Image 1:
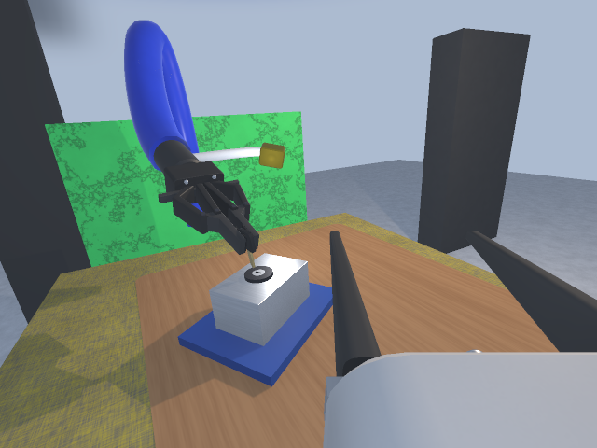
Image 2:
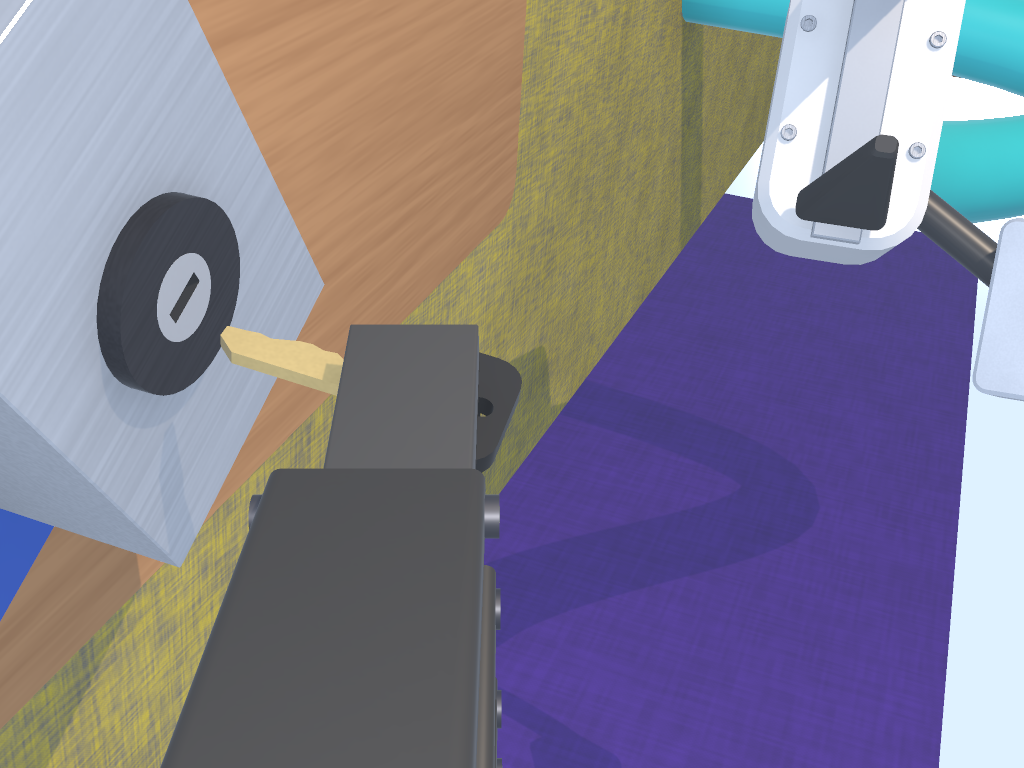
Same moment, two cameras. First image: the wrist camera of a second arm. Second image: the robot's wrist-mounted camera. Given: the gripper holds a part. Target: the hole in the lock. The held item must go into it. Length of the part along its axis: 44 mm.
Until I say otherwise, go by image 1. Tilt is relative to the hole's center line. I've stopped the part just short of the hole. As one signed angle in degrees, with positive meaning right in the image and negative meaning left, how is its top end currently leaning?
-5°
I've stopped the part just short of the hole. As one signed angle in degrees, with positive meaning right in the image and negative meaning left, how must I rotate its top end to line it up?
5°
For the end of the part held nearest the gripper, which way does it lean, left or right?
left
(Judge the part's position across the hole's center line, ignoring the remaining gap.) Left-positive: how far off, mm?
4.3 mm
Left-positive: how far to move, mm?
-4.3 mm
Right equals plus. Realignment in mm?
4.3 mm
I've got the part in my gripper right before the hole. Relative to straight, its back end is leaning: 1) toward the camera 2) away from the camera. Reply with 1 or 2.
1
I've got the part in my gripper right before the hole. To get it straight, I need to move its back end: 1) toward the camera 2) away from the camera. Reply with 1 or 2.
2
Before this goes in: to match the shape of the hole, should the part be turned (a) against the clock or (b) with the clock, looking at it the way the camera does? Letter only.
a
